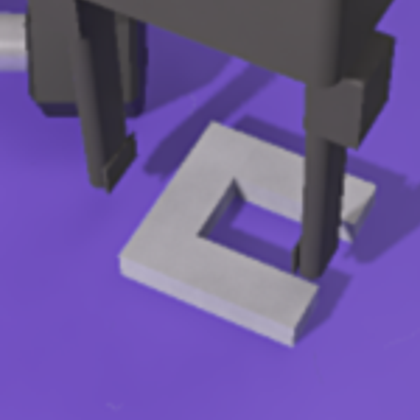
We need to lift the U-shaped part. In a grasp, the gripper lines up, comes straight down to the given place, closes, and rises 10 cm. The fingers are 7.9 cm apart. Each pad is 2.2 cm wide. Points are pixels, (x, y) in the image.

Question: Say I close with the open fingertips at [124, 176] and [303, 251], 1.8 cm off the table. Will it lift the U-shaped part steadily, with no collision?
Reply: No
